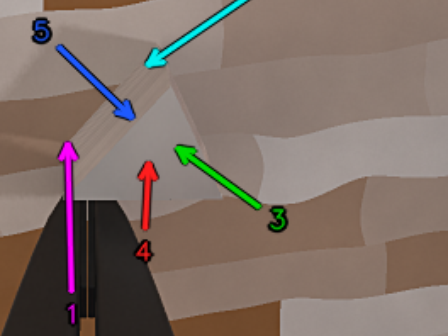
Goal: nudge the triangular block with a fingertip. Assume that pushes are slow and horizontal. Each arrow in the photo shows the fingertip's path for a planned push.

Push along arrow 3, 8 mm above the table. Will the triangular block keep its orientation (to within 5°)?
No.
